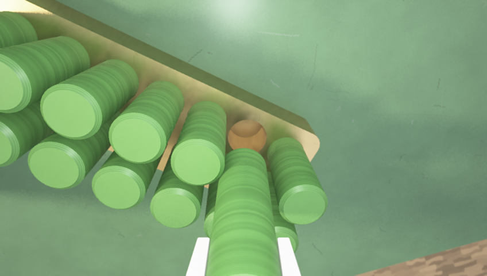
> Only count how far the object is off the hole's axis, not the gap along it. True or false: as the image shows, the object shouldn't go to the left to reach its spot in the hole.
True
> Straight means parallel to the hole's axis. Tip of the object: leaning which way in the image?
Right
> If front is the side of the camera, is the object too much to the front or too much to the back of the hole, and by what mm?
Too much to the back, 2 mm.
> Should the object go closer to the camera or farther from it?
Closer
